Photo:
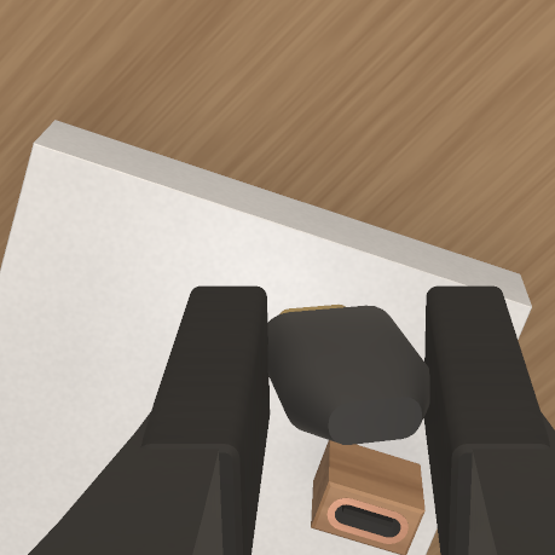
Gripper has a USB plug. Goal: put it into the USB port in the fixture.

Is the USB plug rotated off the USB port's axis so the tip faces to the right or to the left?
left
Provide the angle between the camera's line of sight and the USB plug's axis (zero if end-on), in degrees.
24°
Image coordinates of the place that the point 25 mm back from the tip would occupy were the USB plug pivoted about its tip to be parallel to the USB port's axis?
(306, 412)
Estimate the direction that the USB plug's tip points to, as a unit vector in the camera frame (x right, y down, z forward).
[-0.23, -0.35, 0.91]
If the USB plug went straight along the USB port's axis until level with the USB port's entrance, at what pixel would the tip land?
(314, 299)
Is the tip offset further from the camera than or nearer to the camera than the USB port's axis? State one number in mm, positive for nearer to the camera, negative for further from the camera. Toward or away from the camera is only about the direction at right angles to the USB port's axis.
30.1
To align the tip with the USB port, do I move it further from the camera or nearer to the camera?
further
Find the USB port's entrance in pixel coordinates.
(367, 521)
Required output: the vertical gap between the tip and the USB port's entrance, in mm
5.4 mm
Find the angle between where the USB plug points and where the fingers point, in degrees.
14°
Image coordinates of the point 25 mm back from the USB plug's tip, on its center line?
(367, 406)
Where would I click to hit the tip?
(313, 315)
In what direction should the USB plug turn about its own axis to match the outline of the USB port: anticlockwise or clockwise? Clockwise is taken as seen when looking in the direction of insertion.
clockwise
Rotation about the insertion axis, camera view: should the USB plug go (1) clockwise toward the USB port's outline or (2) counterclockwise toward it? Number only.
1
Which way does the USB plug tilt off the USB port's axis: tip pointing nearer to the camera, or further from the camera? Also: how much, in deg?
further, 1°
